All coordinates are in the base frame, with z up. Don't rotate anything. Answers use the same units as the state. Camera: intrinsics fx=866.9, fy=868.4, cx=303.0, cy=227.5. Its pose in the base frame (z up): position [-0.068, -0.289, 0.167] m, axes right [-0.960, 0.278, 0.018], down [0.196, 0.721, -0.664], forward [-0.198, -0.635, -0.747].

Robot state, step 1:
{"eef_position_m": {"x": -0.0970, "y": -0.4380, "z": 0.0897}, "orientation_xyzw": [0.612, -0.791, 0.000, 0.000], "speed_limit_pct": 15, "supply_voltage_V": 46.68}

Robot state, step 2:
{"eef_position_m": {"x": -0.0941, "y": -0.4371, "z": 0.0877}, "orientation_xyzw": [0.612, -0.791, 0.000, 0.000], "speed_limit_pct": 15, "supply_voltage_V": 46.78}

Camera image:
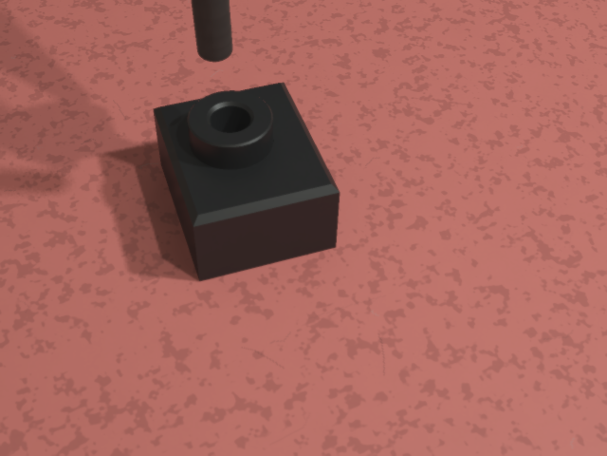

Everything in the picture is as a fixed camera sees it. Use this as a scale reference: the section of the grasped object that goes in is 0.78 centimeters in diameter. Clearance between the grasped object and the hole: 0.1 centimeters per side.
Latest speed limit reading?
15%

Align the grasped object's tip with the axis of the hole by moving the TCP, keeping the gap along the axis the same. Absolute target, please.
{"x": -0.0969, "y": -0.4390, "z": 0.0877}

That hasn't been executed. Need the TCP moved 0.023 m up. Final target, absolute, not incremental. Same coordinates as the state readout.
{"x": -0.0941, "y": -0.4371, "z": 0.1107}

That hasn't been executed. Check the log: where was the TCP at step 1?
{"x": -0.0970, "y": -0.4380, "z": 0.0897}
